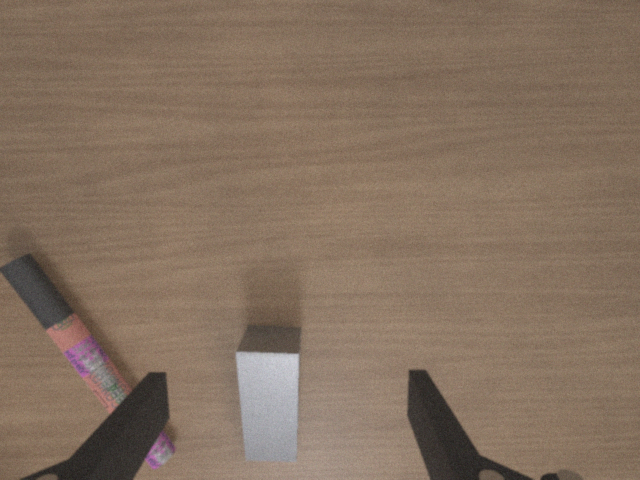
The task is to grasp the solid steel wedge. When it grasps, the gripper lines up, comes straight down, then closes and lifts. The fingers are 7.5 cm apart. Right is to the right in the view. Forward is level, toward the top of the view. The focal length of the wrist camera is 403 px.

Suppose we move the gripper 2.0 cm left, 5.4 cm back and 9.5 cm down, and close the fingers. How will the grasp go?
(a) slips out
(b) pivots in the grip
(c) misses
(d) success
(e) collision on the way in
d

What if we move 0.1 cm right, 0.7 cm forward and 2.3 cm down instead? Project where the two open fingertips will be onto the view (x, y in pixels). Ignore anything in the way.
(193, 344) and (399, 342)

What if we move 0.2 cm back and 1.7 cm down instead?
(185, 375) and (396, 373)

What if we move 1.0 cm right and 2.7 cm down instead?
(220, 355) and (417, 353)
